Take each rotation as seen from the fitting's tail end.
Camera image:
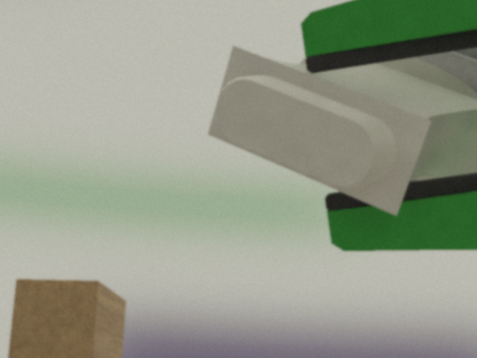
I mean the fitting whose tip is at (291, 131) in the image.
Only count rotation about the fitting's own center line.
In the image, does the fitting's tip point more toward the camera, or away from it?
toward
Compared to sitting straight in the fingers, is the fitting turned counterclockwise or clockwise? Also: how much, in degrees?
counterclockwise, 28°
